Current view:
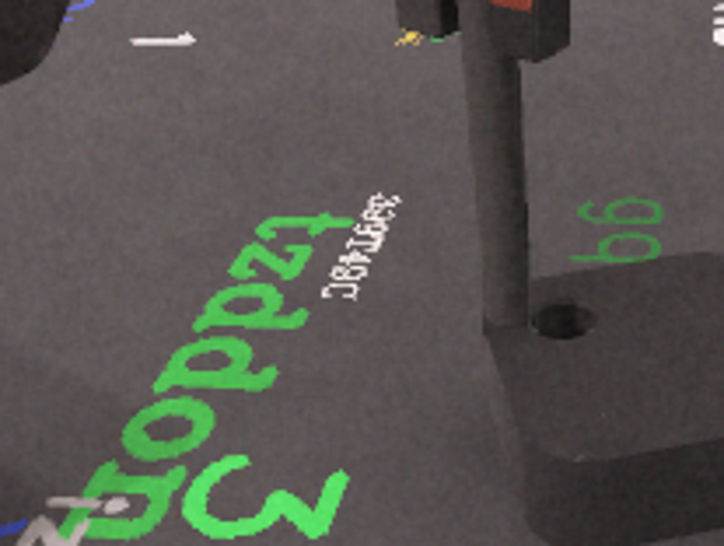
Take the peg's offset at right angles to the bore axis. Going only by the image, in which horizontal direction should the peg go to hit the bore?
Rightward
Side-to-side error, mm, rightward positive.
-10.1 mm
